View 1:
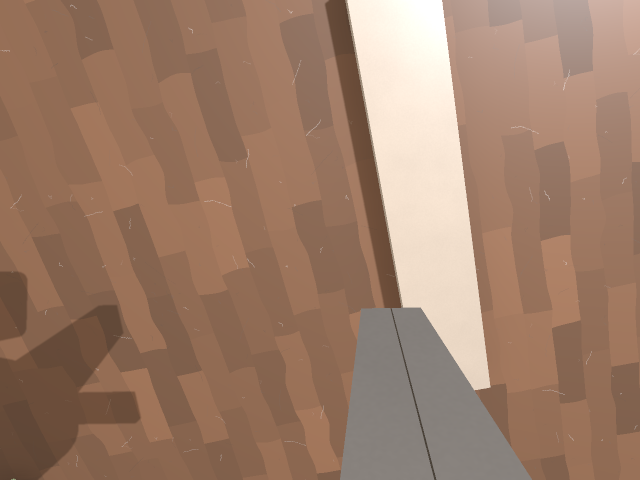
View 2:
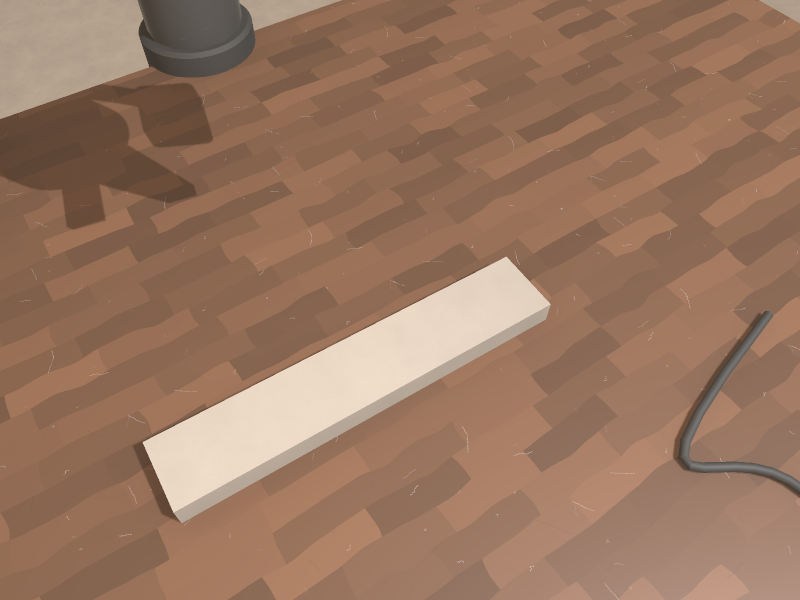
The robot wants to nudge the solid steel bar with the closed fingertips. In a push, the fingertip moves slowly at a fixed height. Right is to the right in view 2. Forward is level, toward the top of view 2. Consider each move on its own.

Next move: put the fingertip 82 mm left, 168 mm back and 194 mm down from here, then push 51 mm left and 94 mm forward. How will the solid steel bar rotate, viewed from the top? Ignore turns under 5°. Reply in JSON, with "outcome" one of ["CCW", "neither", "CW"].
{"outcome": "CW"}

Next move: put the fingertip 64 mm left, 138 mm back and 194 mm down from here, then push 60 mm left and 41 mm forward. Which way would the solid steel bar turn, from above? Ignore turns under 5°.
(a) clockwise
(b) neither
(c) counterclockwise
a

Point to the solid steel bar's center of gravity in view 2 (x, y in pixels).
[361, 375]

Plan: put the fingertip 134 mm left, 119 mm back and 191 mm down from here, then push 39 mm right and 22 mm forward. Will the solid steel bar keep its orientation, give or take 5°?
Yes

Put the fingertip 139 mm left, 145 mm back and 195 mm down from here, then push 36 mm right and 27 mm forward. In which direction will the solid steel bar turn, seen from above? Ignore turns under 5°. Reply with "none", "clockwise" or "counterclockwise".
none

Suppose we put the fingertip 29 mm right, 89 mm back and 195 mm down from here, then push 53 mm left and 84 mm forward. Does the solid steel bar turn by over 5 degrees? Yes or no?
Yes

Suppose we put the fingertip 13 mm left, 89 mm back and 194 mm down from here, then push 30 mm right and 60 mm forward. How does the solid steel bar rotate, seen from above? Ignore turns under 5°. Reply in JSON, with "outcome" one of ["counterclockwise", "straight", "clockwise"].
{"outcome": "counterclockwise"}

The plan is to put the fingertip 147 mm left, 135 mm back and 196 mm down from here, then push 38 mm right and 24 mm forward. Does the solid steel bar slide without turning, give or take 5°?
Yes.
